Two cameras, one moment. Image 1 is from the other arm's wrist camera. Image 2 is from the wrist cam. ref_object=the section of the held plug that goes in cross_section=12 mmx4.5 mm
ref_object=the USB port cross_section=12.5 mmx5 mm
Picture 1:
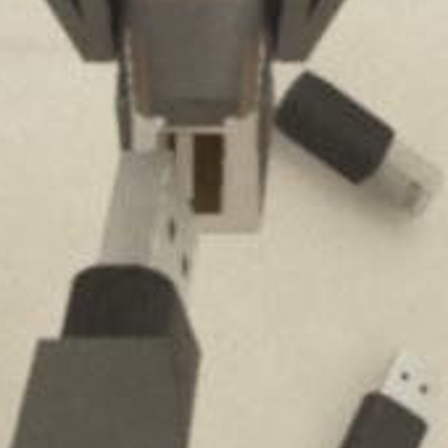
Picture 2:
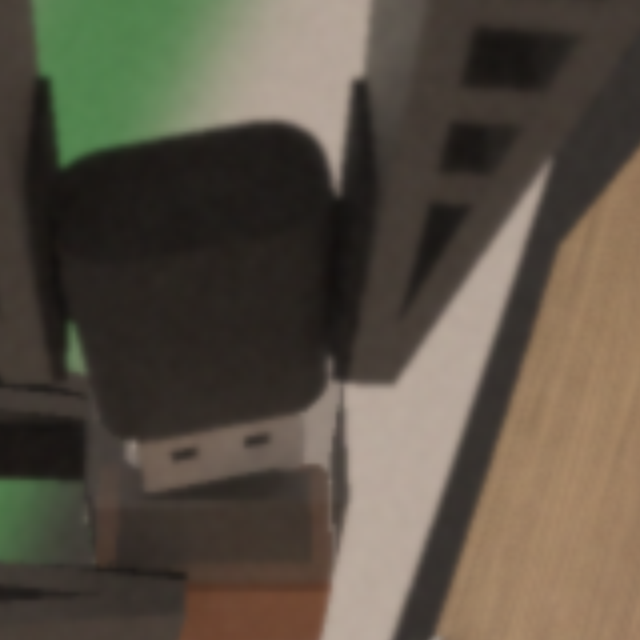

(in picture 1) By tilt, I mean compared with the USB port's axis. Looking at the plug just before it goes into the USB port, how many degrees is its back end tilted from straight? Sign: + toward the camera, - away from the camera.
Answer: +3°
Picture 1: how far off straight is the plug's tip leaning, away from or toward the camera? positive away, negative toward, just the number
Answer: +3°
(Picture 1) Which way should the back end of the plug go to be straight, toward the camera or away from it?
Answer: Away from the camera, by 3°.
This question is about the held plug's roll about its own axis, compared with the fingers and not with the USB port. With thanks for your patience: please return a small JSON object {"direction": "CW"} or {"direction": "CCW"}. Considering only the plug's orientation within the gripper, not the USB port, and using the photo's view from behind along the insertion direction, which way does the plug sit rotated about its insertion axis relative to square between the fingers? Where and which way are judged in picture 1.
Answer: {"direction": "CCW"}
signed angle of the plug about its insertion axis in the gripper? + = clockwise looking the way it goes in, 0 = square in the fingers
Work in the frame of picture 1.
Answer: -11°
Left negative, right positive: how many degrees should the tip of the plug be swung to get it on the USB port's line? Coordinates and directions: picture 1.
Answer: -7°
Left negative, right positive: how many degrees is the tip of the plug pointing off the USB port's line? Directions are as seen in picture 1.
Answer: 7°
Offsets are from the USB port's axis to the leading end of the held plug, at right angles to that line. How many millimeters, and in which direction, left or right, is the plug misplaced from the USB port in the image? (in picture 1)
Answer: 3 mm, left
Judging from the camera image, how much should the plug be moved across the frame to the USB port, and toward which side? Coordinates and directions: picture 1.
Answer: 3 mm toward the right
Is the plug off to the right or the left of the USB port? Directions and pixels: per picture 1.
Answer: It's off to the left.
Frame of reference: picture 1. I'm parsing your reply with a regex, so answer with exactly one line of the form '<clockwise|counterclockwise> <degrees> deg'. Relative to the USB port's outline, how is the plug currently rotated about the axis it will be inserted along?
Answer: counterclockwise 11 deg
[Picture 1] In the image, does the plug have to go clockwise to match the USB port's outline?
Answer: Yes.
